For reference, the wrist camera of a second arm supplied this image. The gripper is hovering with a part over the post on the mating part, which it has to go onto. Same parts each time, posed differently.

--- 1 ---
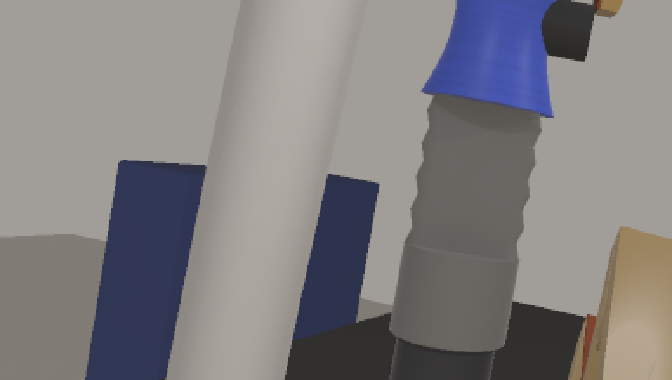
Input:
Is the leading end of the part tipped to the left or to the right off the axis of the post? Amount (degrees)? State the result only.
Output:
0°

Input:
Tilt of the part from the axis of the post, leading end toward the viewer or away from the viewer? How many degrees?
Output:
0°

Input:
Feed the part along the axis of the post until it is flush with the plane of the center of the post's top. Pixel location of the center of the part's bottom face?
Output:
(446, 341)

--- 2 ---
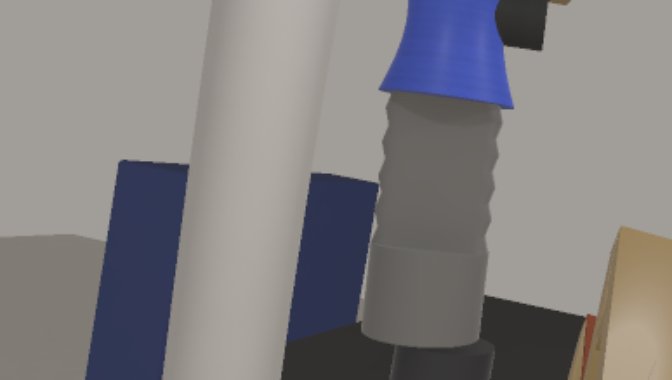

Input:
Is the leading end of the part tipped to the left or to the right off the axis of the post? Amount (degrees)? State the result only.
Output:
Right, 3°

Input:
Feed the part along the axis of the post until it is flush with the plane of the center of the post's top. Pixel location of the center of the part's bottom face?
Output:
(420, 337)

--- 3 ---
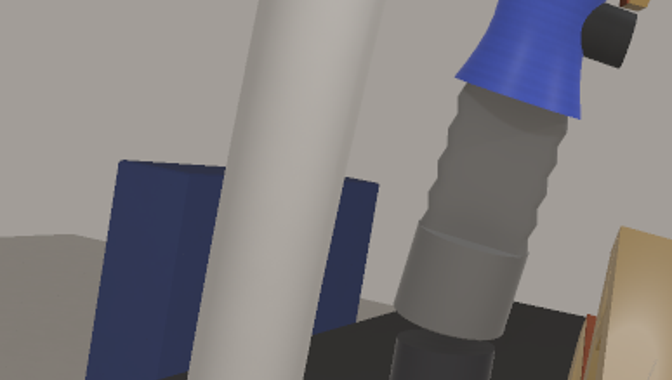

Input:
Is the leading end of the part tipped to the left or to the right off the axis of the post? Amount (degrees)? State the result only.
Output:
Left, 7°

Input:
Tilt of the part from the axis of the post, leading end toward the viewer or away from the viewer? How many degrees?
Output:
Away, 5°

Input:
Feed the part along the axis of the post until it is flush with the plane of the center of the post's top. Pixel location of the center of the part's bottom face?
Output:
(445, 337)

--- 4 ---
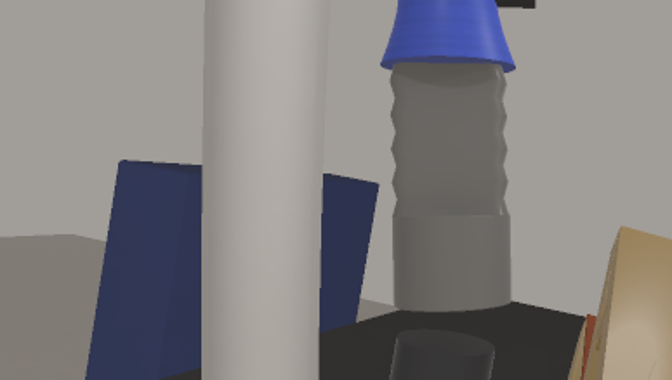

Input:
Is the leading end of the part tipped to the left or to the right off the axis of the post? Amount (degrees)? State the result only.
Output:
Right, 11°

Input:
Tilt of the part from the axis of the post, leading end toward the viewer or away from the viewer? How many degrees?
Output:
Toward, 3°

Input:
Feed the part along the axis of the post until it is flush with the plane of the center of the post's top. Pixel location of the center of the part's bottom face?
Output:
(446, 342)

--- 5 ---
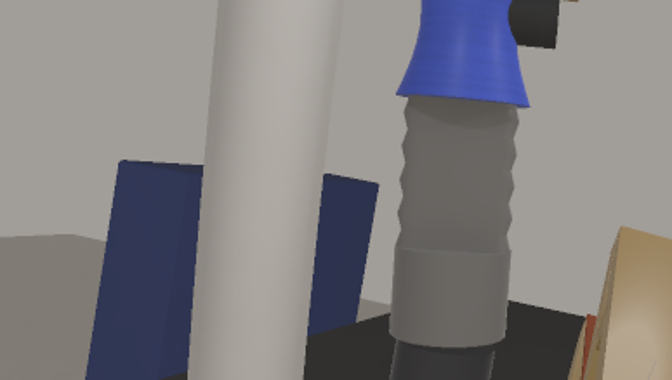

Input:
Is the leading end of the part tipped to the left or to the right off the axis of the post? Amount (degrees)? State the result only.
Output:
Right, 6°

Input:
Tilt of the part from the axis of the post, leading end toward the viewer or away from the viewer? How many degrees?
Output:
0°

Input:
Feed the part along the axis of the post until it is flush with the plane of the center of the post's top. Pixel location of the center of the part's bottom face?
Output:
(447, 339)

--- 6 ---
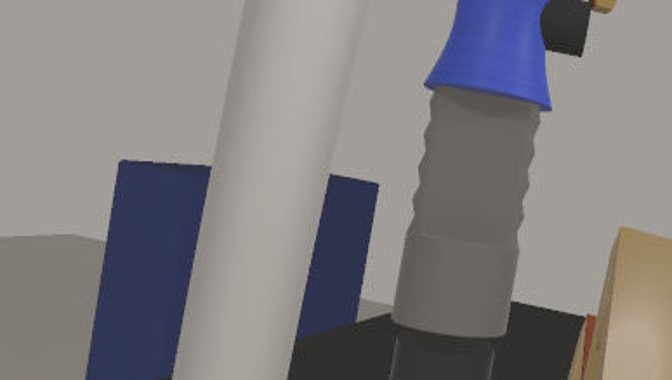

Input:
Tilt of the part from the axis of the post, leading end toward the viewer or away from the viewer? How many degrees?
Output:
Toward, 4°

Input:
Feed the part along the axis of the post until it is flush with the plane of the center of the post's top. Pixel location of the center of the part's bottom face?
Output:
(446, 339)

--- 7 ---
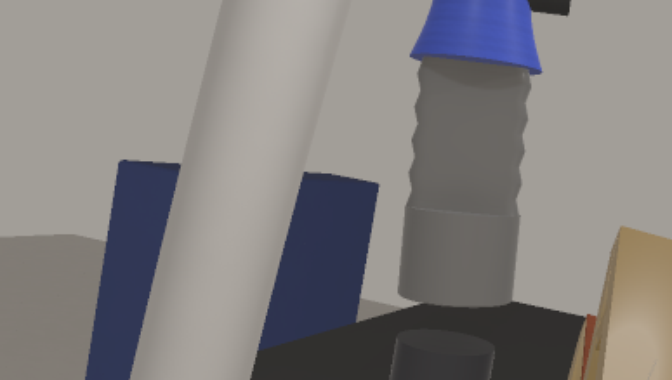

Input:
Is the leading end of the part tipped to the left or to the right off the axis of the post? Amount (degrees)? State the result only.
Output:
Right, 5°

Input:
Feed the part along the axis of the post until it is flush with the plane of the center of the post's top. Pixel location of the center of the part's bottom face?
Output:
(448, 338)

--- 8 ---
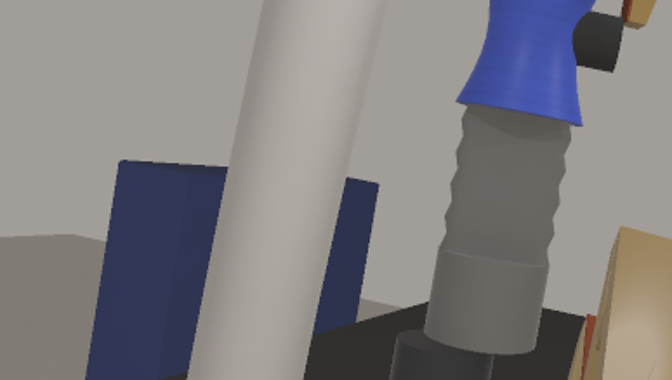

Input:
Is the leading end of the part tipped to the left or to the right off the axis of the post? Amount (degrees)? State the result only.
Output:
0°

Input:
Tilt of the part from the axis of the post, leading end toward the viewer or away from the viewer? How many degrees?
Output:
0°

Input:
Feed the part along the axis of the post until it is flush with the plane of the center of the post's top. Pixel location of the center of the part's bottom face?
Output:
(479, 342)
